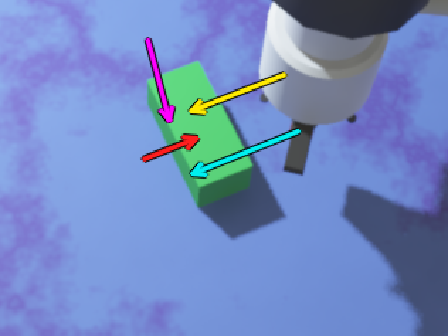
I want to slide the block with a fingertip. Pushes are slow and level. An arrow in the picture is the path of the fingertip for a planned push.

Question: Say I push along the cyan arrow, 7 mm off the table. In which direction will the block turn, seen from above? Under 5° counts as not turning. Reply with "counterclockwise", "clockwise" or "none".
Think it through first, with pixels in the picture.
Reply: The push goes from (298, 131) to (192, 173).
In the picture, it goes mostly left.
The center of mass is at (198, 133). Projected to the push's height, it's at (197, 139).
The push's line passes below the center of mass.
Pushing left, below the center of mass, turns it clockwise.
Answer: clockwise
